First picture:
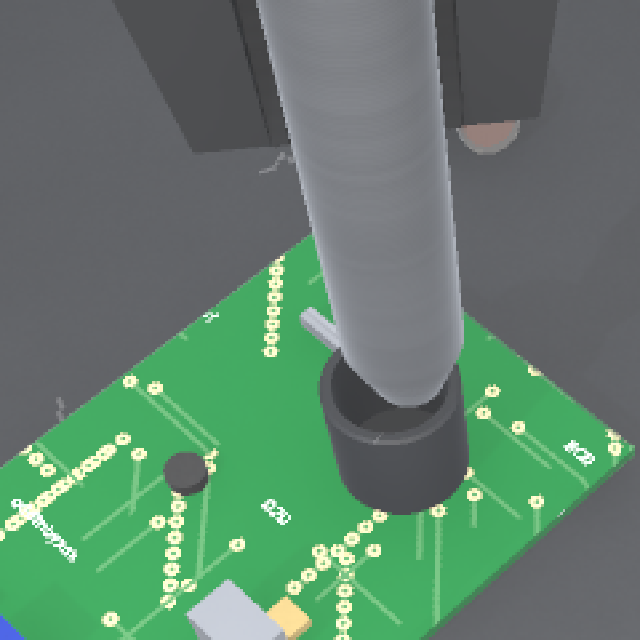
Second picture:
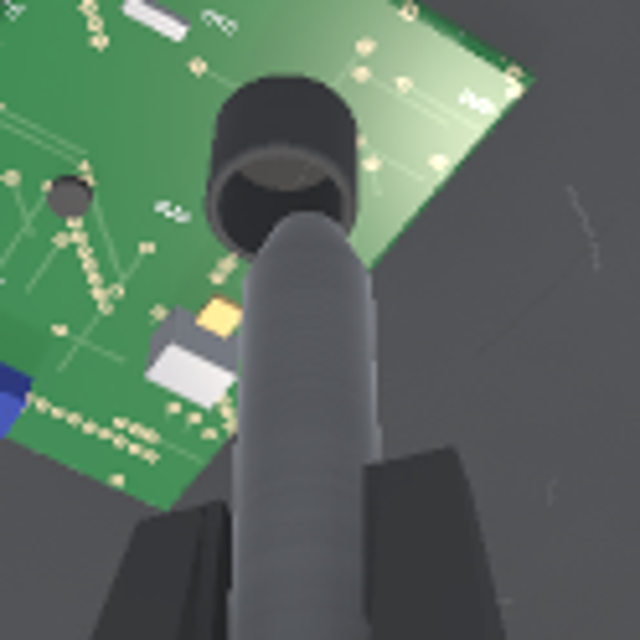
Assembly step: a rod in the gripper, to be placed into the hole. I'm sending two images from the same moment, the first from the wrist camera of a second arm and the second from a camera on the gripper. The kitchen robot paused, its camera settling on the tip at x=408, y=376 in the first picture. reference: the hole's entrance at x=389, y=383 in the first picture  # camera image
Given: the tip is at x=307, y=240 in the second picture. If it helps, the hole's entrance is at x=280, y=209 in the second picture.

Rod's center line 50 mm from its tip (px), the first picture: x=350, y=28
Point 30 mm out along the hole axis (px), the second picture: x=268, y=387
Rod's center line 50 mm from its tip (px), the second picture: x=308, y=611
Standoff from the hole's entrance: 3.8 mm
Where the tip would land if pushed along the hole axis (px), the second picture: x=308, y=220
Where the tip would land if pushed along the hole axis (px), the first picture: x=412, y=397
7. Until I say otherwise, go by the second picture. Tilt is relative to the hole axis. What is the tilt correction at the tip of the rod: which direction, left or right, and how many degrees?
Right, 2°
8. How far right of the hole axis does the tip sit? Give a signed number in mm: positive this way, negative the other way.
3.1
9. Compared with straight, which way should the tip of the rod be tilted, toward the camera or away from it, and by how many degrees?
Away from the camera, 4°
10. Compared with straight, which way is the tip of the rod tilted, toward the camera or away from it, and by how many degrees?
Toward the camera, 4°
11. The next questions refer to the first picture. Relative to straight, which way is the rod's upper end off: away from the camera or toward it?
Its upper end is off toward the camera.
